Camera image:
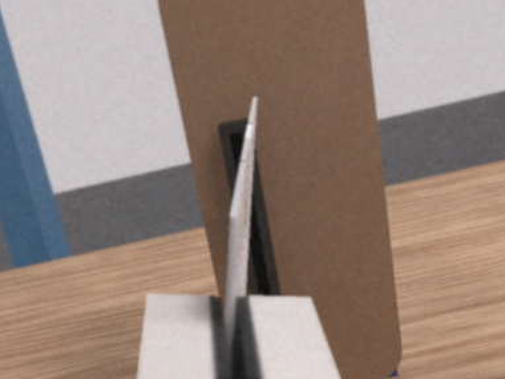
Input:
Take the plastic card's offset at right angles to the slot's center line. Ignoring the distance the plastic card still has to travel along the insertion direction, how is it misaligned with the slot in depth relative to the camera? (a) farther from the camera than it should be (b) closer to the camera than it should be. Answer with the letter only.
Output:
b
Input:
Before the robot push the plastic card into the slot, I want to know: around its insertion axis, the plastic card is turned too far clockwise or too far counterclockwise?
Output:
Too far clockwise
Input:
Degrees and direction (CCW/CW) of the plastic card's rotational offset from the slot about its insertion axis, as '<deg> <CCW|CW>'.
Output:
13 CW
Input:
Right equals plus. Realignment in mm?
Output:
3.1 mm
